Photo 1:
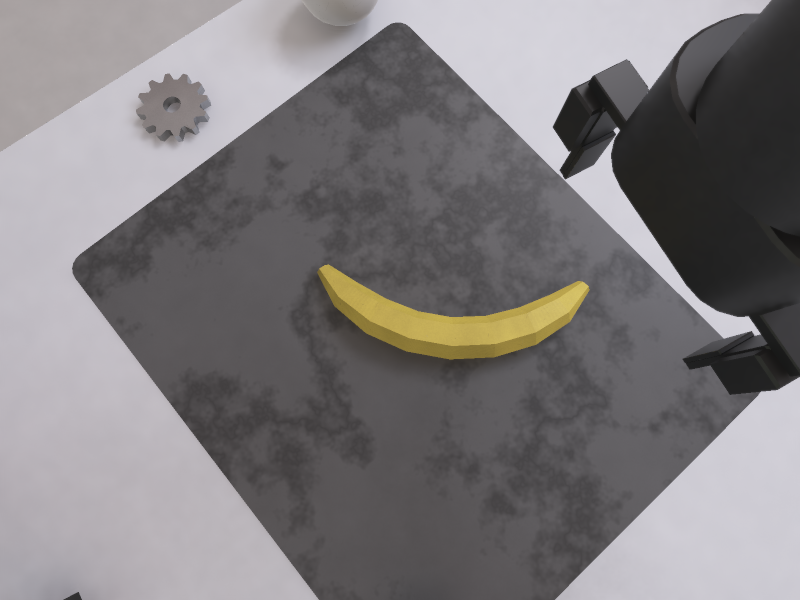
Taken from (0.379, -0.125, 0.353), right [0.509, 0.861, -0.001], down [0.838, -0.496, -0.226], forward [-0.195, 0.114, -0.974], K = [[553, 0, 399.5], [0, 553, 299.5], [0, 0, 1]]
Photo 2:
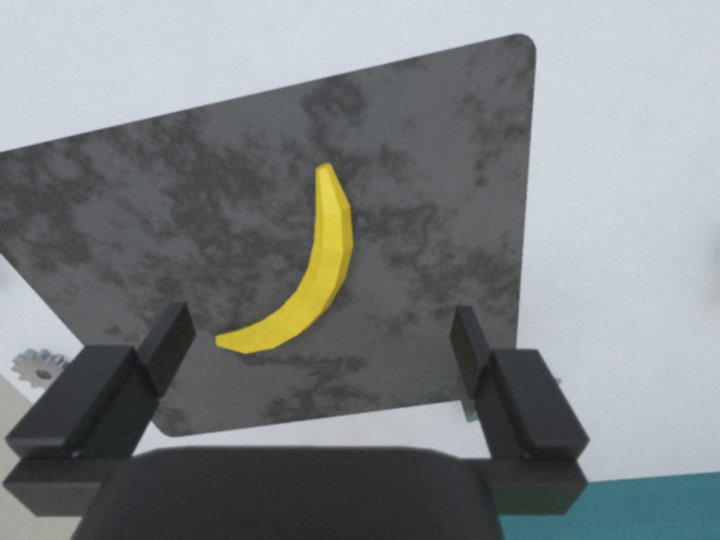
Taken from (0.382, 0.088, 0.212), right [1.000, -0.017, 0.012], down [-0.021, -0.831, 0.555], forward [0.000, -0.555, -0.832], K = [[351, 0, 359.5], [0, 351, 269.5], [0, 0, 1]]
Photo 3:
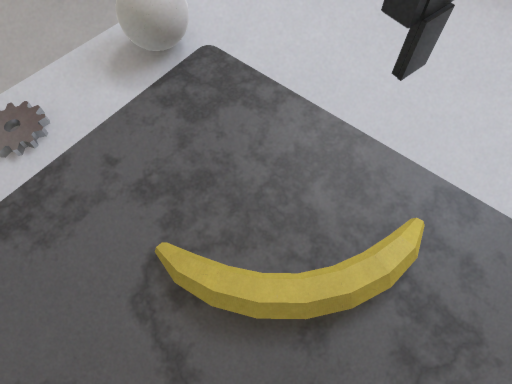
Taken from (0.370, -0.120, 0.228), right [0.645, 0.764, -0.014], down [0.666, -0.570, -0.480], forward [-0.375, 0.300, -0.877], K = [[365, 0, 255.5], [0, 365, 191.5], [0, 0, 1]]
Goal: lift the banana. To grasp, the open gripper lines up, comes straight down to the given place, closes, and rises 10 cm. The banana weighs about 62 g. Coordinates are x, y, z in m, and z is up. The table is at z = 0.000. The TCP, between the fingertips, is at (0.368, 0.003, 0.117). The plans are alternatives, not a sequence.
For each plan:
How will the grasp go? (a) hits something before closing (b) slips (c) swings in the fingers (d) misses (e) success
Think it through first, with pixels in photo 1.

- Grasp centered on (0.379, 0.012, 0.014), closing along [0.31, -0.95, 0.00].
Open fingertips: (544, 371) and (634, 260)
Their height above the table: 0.014 m
Way in: clear.
Between the pads: nothing. They close 0.001 m to the side of it.
Answer: d

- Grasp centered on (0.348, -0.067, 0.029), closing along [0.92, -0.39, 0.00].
Open fingertips: (446, 257) and (471, 412)
Their height above the table: 0.029 m
Way in: clear.
Between the pads: nothing. They close 0.005 m short of it.
Answer: d

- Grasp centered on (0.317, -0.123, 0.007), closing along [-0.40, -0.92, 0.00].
Open fingertips: (278, 349) and (426, 331)
Their height above the table: 0.007 m
Way in: a finger hits the banana at (431, 331).
Answer: a

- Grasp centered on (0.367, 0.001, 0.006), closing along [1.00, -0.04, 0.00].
Open fingertips: (522, 248) and (599, 374)
Their height above the table: 0.006 m
Way in: clear.
The fingers overlap it by 0.014 m from their tips.
Width at the pads: 0.021 m
Once gripped, the pads press on it about 5° from head-on.
Weight: about 62 g
Center of mass: (451, 322), 0.070 m horizontally from the middle of where it's gripped
The pads can hold that.
Answer: e
